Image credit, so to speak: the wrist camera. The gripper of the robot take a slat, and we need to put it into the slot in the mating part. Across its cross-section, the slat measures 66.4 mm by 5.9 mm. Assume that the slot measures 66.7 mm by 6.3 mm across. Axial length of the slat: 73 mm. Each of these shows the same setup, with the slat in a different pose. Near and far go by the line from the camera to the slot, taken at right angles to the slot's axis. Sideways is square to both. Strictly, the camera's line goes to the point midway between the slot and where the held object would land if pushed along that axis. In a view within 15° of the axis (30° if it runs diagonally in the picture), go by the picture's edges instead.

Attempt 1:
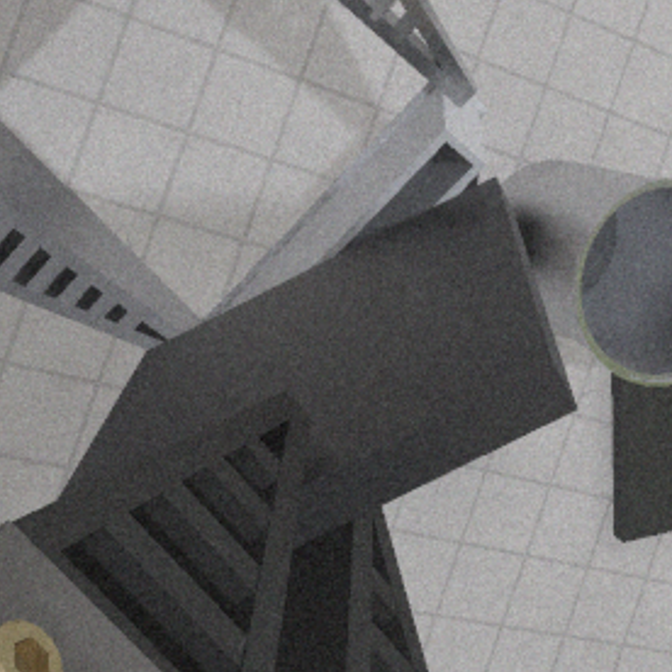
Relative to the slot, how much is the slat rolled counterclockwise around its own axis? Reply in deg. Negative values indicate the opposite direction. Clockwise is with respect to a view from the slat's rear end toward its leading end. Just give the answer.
-20
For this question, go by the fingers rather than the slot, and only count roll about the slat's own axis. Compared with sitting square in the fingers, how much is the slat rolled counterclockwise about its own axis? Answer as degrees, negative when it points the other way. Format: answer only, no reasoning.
-9
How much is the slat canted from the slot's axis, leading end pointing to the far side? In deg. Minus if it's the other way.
6

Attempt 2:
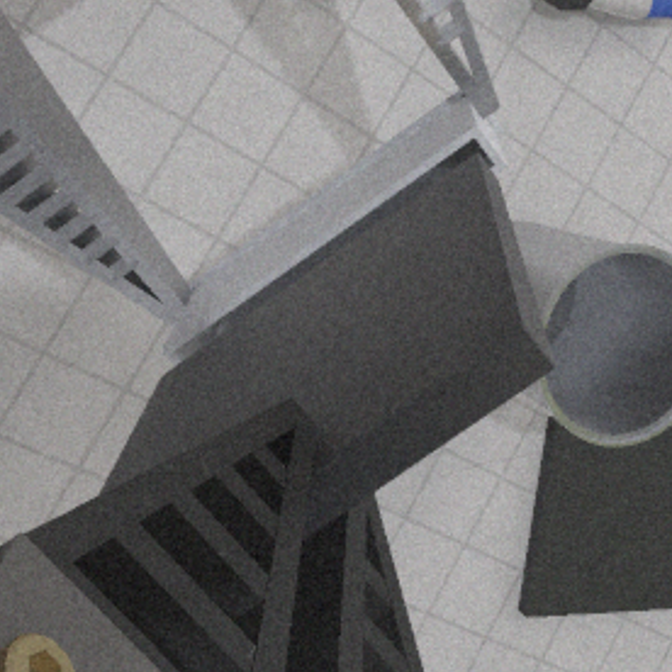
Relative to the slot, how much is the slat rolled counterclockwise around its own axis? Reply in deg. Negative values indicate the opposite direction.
0
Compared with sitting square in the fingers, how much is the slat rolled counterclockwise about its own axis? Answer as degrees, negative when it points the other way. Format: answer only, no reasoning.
0
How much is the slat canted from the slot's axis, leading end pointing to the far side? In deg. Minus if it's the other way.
0

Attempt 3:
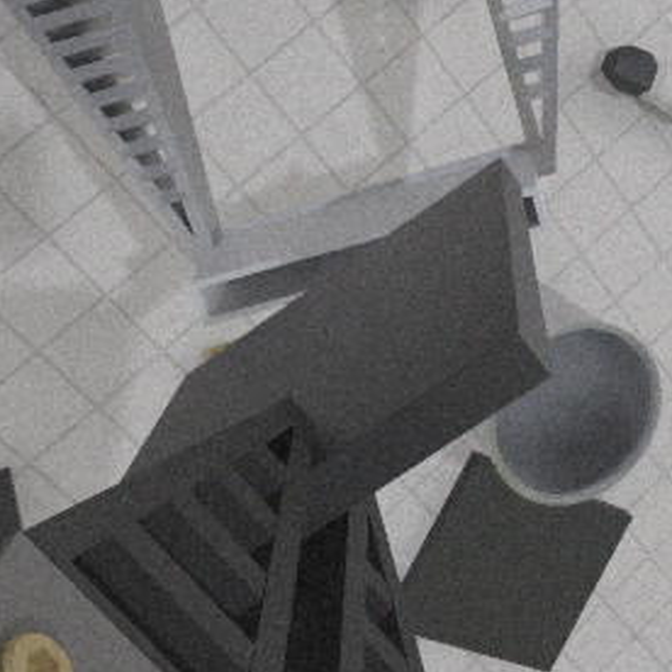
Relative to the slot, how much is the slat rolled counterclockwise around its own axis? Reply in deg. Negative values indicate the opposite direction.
19
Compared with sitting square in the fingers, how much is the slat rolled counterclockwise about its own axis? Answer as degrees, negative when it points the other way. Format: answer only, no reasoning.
0
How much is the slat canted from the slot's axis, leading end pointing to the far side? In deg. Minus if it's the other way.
0

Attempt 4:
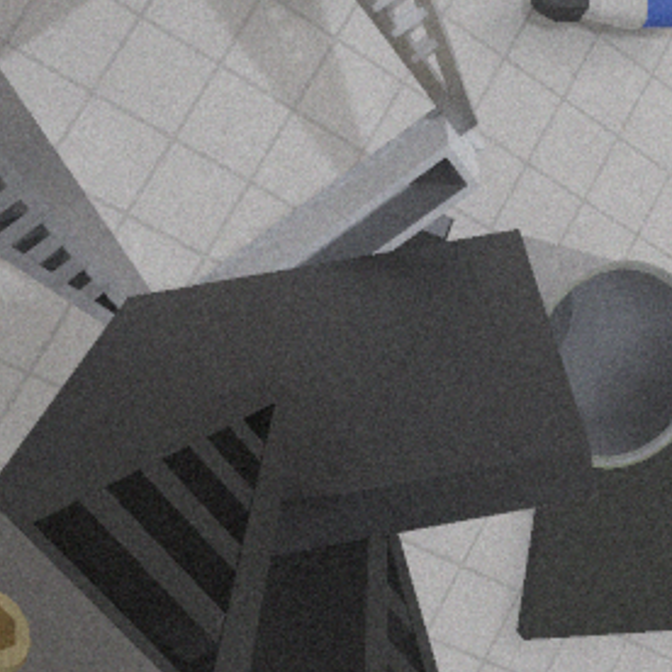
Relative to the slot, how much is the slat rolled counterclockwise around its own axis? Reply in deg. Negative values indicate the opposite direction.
-27
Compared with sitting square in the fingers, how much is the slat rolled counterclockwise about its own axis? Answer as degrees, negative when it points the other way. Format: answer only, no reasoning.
-26
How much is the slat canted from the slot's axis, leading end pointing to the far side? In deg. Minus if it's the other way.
0

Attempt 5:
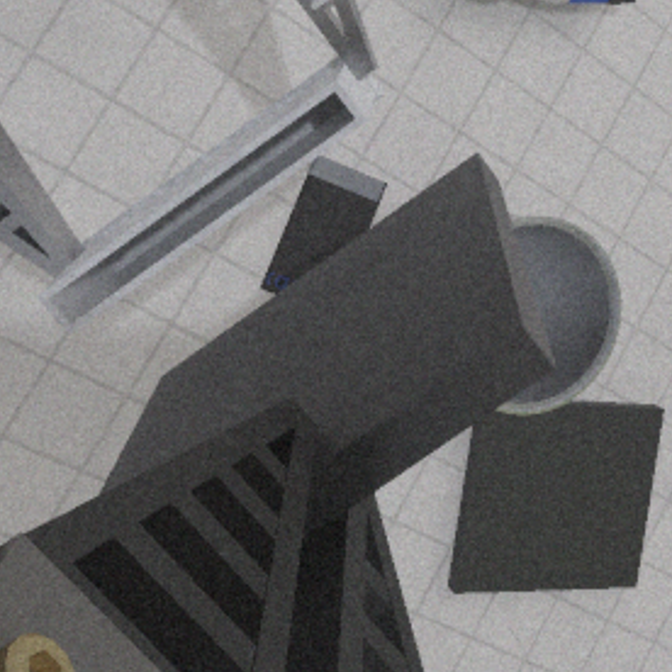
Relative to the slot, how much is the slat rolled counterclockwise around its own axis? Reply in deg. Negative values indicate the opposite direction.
0
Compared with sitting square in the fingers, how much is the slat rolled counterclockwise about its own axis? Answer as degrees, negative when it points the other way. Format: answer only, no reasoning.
0
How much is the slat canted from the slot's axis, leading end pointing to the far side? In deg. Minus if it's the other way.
0

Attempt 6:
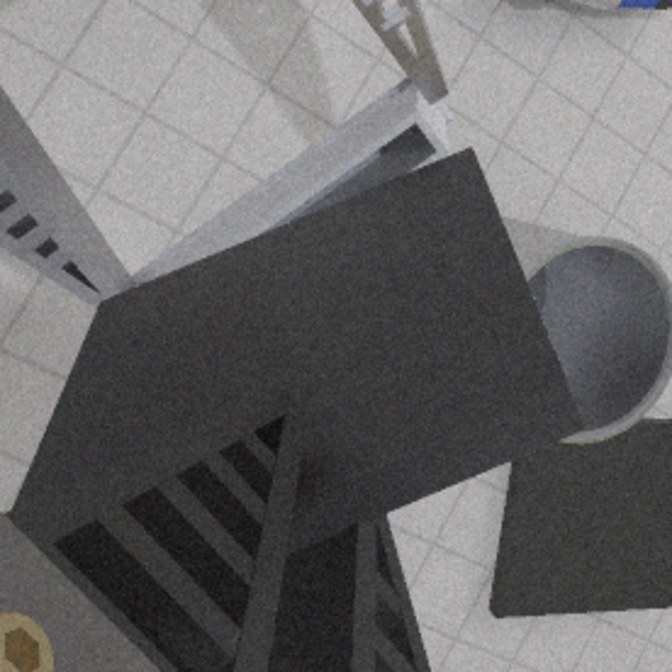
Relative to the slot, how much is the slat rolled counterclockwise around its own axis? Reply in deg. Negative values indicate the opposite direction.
-14
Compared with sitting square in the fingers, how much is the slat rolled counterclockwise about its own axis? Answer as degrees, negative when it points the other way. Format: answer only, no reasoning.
-14
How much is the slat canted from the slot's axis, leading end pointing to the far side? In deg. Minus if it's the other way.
-4

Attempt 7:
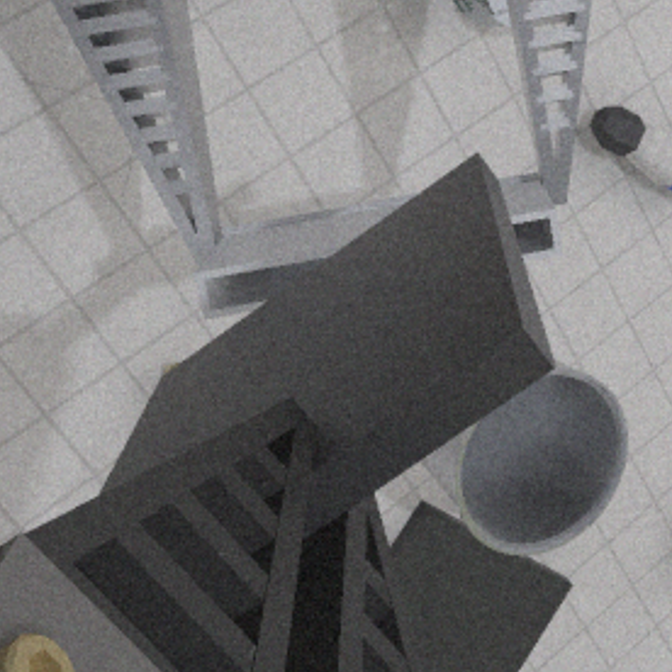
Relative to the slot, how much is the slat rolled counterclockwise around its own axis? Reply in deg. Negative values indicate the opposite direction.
26
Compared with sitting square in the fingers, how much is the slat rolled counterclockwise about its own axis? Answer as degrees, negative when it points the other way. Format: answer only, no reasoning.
0
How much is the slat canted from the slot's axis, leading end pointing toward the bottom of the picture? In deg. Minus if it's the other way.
-5

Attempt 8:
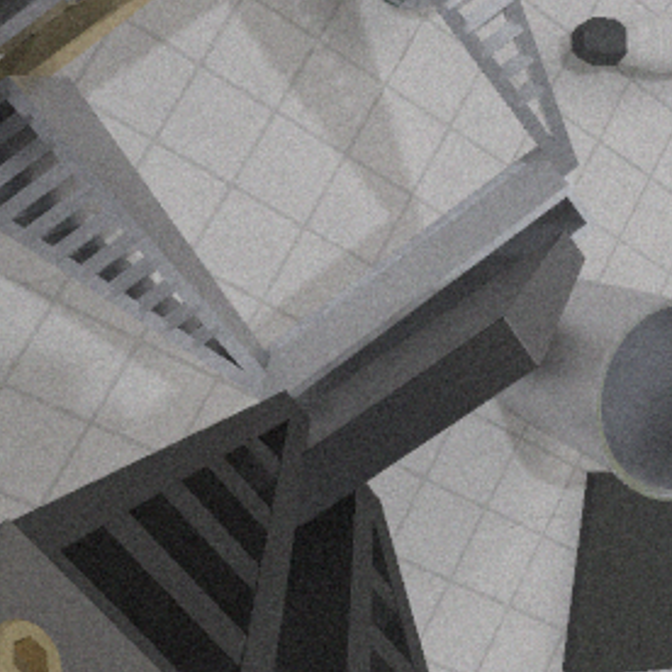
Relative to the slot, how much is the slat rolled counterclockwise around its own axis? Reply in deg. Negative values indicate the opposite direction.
-1
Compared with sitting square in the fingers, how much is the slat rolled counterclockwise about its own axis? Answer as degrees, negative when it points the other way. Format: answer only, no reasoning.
1
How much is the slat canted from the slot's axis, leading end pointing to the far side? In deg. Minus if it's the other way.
10
